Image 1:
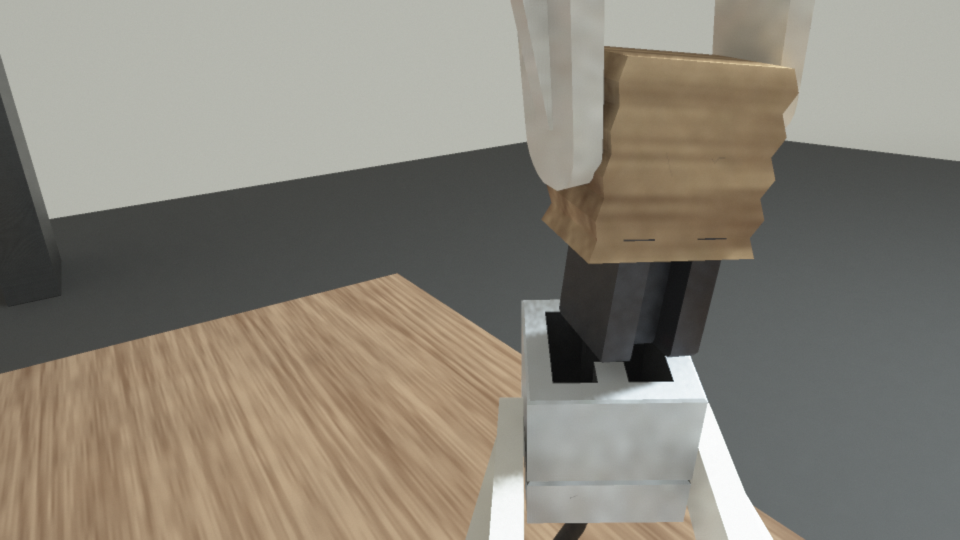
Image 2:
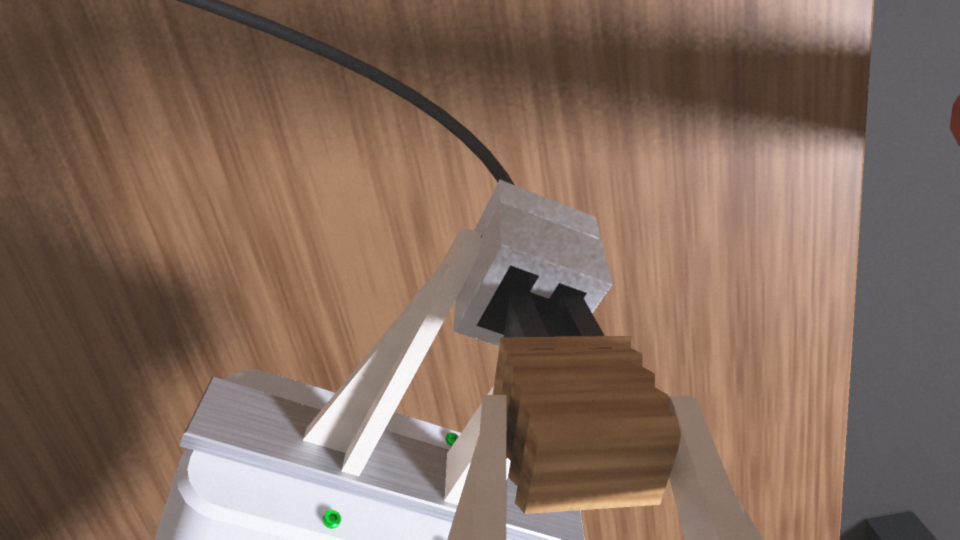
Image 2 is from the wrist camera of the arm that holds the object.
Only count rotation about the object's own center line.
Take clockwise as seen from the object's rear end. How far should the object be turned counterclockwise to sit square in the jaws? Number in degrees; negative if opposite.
+7

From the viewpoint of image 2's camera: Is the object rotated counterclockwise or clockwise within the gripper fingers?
clockwise

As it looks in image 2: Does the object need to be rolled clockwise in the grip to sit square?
no

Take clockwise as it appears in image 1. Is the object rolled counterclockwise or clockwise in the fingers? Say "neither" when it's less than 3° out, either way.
clockwise
